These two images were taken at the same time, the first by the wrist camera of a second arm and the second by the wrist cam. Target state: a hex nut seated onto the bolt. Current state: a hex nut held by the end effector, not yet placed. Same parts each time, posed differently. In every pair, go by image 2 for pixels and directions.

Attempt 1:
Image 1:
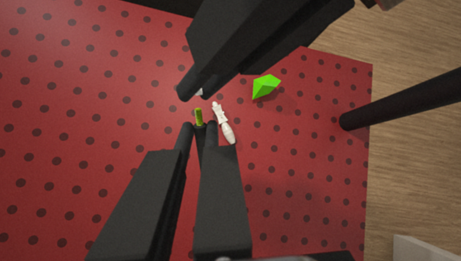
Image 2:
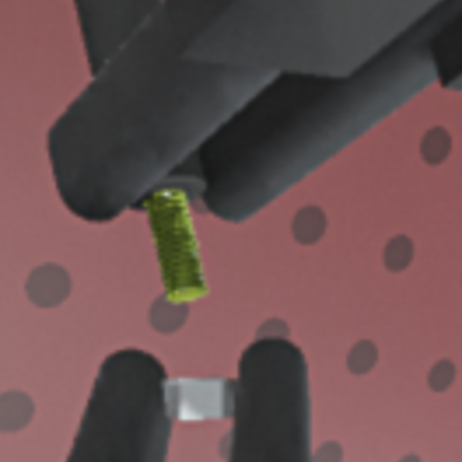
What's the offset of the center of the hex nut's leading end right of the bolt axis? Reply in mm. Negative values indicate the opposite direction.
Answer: -0.7

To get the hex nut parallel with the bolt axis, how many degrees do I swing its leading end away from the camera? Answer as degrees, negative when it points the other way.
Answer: 14

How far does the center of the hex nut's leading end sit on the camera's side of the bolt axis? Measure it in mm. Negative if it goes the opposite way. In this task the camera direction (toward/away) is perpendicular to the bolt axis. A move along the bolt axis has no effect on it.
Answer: -1.1

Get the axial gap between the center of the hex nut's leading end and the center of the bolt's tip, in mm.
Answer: 11.7 mm

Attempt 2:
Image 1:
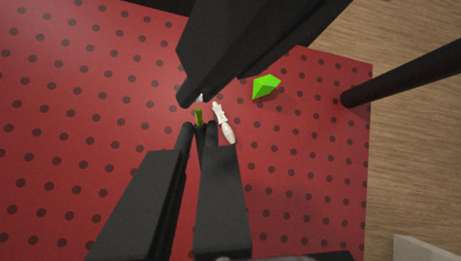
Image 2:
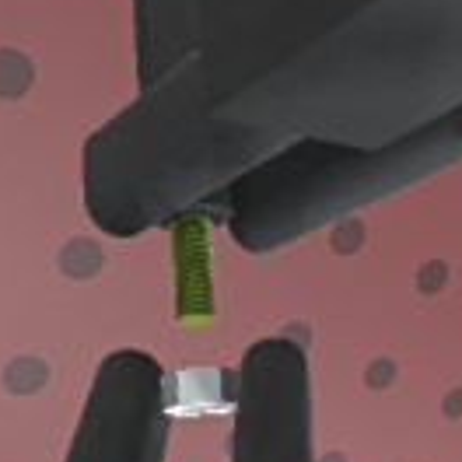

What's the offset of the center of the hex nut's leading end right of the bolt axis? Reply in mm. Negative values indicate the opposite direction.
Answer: 0.0

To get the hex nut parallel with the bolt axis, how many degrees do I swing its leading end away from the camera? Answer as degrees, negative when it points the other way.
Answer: 0

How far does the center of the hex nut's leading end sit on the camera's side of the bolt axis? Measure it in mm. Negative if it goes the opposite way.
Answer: 0.0

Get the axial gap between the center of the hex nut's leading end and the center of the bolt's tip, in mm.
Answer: 7.3 mm

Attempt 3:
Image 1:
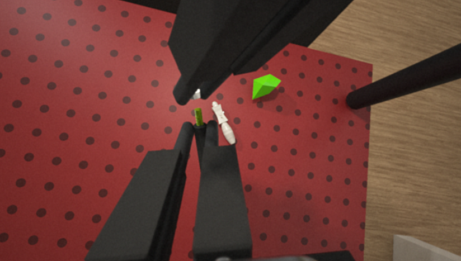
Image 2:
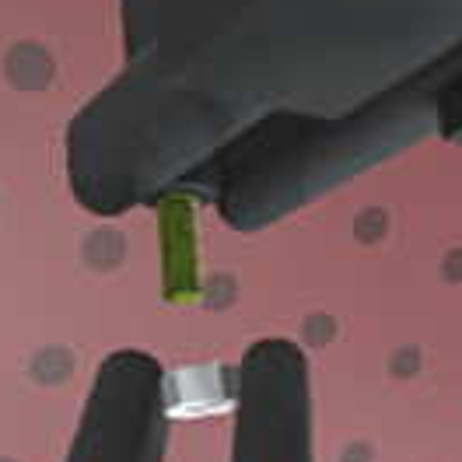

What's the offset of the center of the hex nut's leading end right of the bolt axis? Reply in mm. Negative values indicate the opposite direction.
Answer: 1.5

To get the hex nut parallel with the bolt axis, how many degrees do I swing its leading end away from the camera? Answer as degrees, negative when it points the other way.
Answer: -3

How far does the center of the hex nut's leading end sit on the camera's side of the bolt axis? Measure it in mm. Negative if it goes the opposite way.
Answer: 0.3

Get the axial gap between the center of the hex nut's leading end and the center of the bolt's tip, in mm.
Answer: 10.4 mm

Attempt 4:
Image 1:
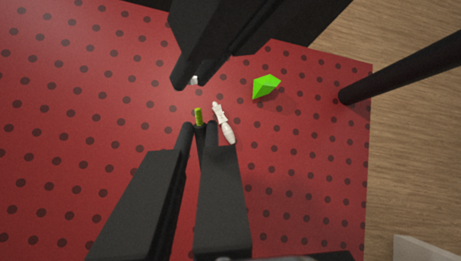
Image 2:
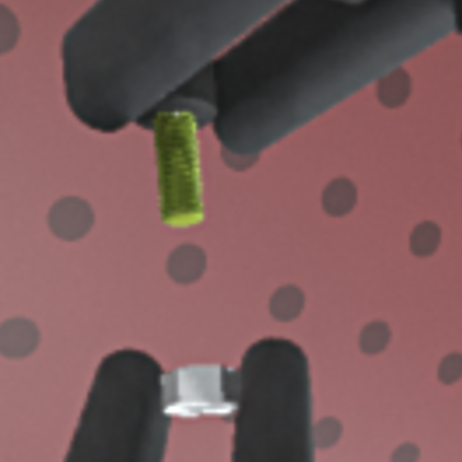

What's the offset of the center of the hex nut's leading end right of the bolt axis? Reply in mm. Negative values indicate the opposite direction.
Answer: 0.8

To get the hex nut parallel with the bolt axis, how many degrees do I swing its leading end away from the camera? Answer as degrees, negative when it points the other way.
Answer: -1

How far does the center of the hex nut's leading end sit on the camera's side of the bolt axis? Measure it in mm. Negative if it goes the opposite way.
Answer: -4.2

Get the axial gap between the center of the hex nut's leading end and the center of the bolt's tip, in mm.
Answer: 20.6 mm
